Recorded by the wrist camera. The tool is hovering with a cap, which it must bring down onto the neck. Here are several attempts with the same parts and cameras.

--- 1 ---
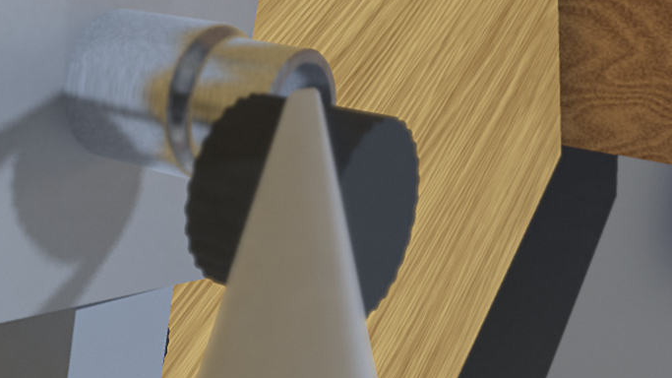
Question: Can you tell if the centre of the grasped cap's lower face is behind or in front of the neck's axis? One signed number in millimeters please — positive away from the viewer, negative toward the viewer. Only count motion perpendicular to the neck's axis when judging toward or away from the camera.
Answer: -14.2
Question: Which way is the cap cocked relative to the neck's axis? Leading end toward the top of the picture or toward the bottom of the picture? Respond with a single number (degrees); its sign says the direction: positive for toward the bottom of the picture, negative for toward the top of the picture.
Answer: 0
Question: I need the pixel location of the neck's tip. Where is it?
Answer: [302, 119]

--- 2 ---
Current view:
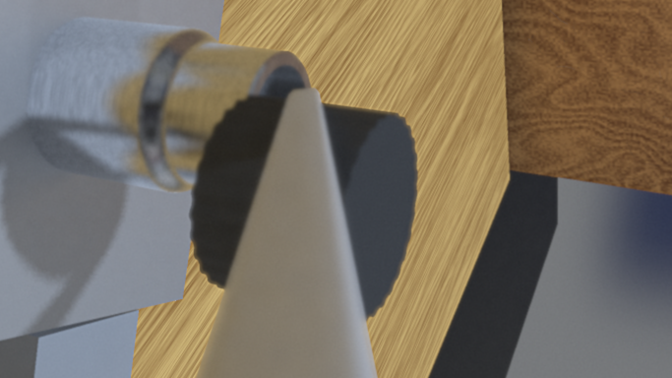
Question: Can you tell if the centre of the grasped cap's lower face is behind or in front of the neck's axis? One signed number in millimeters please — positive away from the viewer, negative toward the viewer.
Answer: -8.9
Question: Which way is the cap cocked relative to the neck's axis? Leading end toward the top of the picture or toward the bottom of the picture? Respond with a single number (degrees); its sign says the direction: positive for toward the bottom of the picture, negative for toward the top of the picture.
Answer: 0
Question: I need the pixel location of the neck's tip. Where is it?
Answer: [280, 125]

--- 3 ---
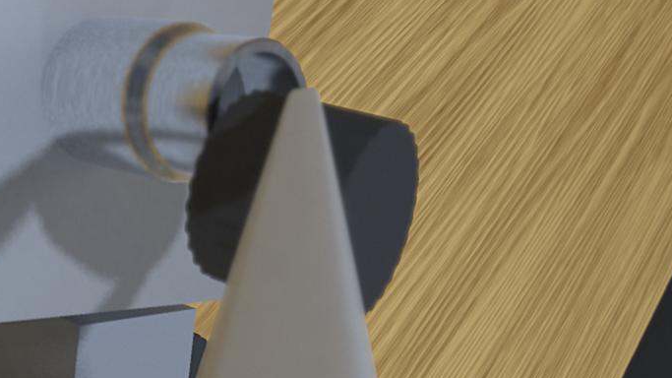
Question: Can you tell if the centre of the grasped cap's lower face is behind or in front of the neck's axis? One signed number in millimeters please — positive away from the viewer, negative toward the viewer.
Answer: -5.6
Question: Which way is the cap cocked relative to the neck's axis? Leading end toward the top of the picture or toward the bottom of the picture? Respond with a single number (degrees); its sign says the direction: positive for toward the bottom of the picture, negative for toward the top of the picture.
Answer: -5
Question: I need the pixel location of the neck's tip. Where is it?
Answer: [262, 112]

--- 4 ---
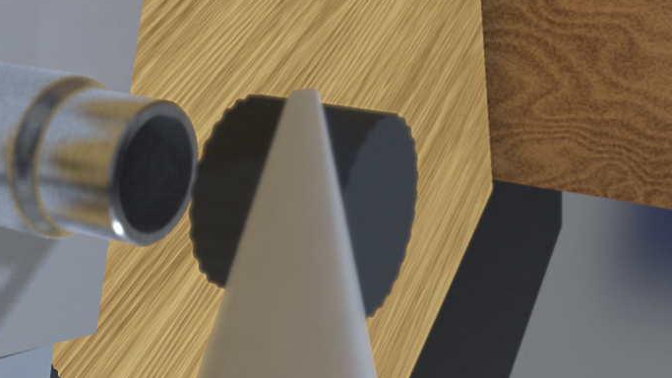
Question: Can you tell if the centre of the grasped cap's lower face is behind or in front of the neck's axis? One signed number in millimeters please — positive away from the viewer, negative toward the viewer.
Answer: 0.0
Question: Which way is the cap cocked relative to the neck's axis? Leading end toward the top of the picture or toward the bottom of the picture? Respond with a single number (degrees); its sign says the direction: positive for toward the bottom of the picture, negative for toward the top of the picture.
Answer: 0
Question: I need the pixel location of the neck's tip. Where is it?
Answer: [158, 173]

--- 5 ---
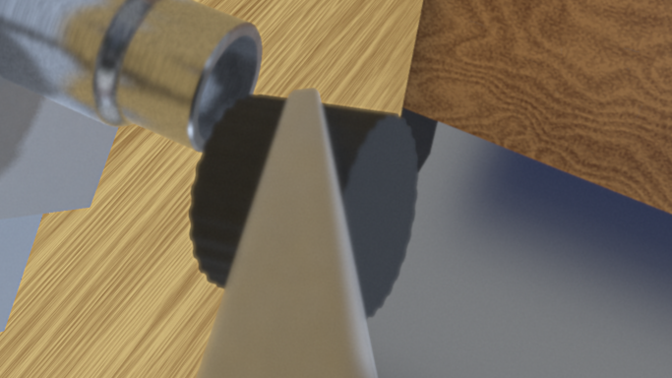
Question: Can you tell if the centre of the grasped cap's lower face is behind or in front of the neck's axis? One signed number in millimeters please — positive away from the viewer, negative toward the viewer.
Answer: -13.9
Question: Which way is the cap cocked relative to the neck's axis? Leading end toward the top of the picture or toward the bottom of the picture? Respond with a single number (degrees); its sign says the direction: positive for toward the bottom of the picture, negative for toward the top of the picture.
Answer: 12
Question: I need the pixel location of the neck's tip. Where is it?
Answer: [228, 89]

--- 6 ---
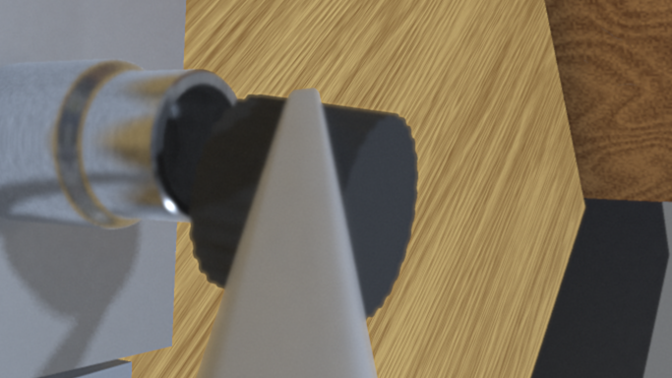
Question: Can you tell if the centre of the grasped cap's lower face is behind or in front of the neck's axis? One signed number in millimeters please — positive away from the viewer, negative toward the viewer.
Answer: 1.9
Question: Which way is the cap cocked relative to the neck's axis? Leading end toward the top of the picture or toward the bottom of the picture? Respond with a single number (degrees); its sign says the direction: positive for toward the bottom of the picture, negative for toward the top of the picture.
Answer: -7
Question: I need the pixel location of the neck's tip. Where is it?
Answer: [204, 146]
